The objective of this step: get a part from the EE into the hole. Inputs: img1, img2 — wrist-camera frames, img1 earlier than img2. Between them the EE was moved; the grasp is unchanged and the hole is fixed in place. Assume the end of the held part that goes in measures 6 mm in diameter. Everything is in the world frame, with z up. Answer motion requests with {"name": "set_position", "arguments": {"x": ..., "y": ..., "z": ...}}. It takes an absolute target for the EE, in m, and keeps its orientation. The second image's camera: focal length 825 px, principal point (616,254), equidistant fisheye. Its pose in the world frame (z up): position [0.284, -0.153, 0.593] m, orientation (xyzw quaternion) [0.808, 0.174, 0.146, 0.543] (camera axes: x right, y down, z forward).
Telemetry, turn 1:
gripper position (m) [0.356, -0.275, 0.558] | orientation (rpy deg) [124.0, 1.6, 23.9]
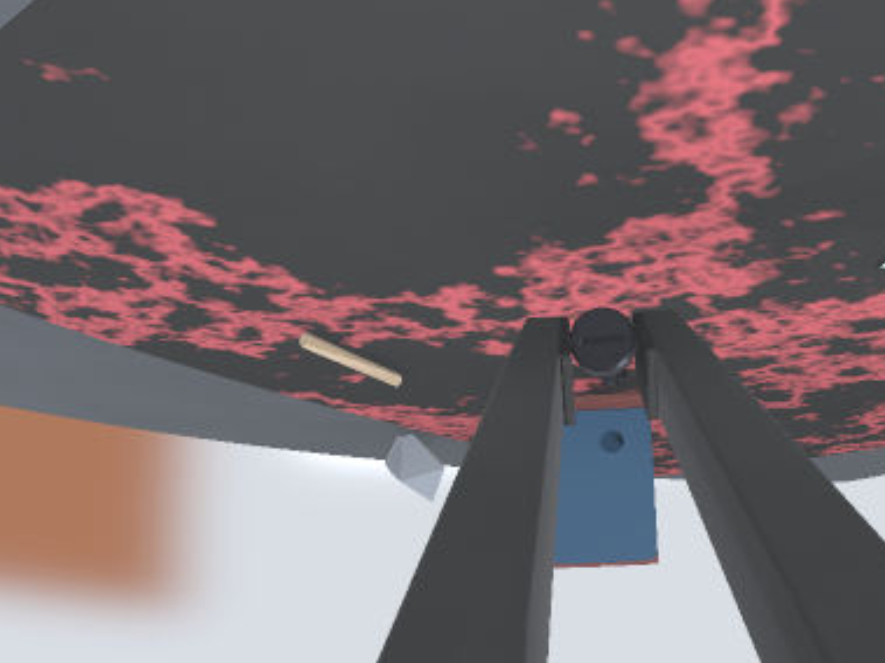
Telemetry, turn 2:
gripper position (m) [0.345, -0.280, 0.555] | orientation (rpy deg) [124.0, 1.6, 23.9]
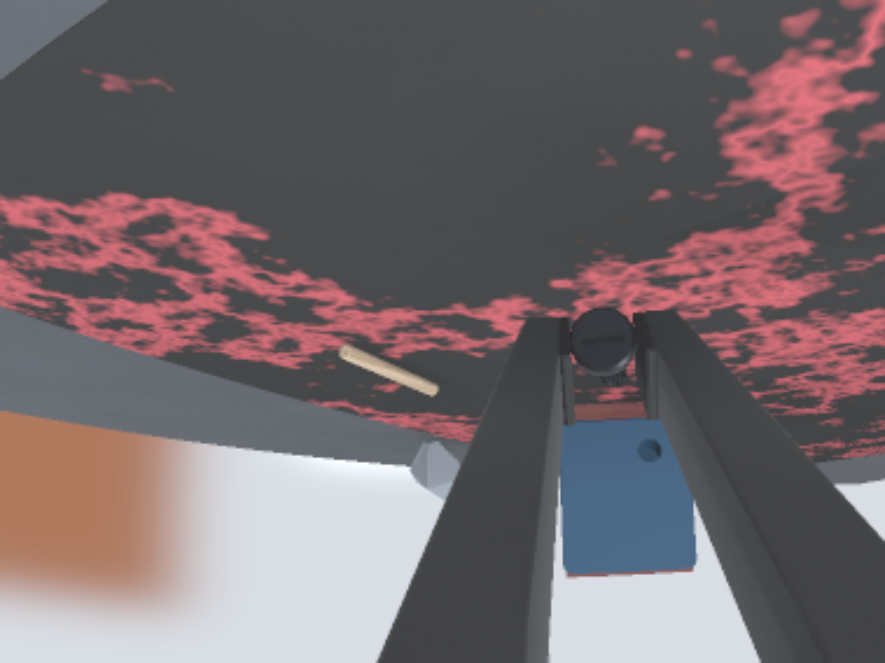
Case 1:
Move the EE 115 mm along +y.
{"name": "set_position", "arguments": {"x": 0.345, "y": -0.165, "z": 0.555}}
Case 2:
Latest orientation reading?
[124.0, 1.6, 23.9]
